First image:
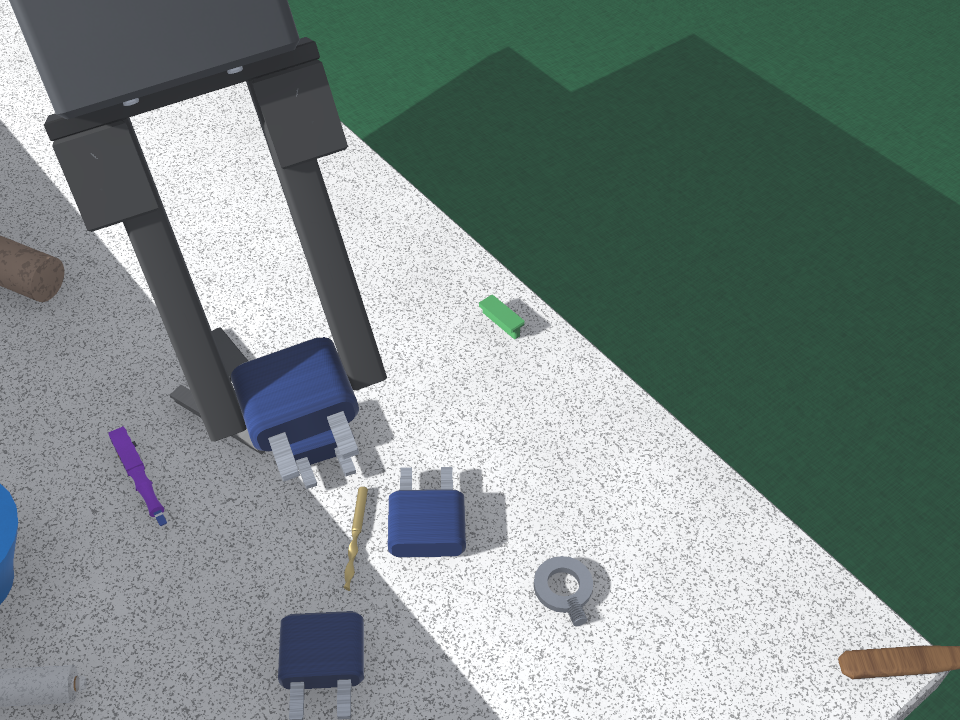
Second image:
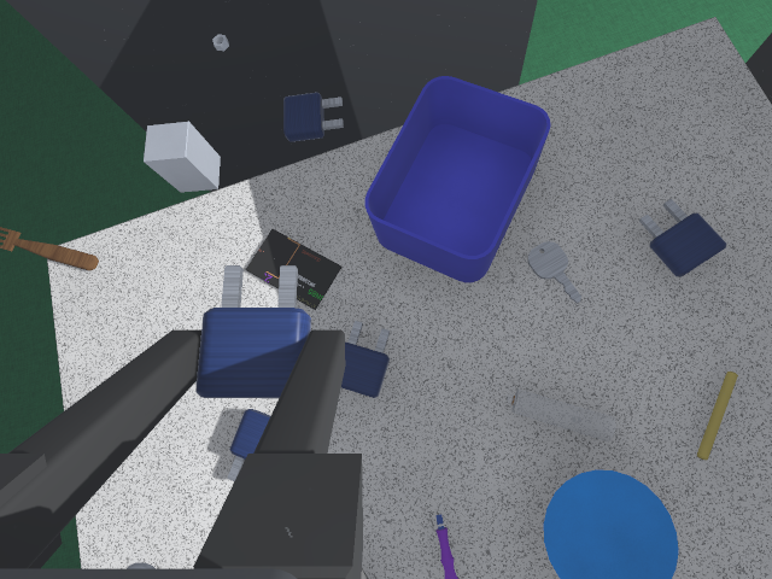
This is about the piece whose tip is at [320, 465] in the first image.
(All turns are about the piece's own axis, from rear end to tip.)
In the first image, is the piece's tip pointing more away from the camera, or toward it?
Toward
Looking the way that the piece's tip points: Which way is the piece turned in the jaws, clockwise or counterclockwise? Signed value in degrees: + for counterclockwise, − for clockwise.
0
